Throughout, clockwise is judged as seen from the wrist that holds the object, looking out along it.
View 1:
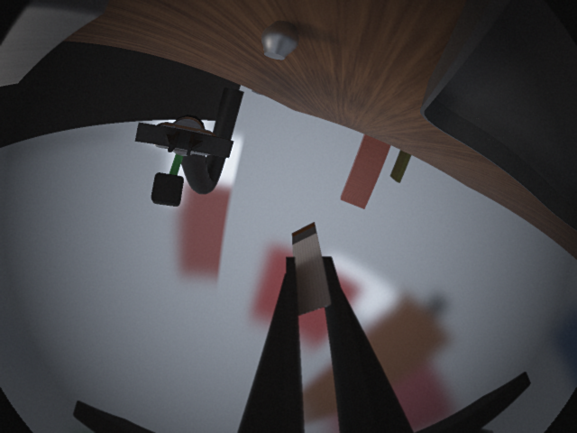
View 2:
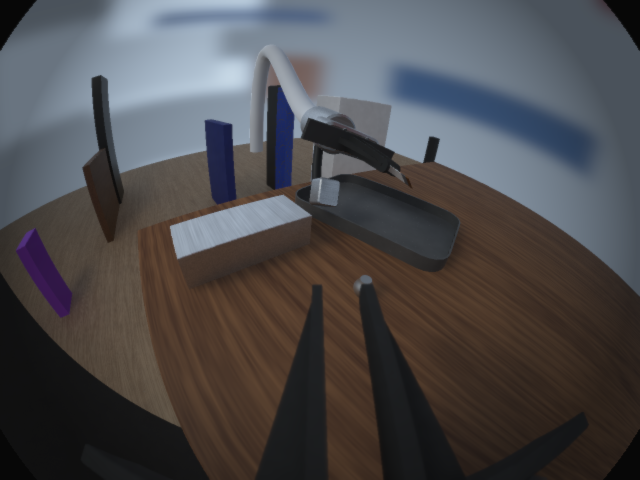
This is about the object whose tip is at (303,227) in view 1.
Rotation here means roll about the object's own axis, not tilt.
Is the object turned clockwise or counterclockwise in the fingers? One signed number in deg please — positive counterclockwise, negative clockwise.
32
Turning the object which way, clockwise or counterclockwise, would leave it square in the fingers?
clockwise
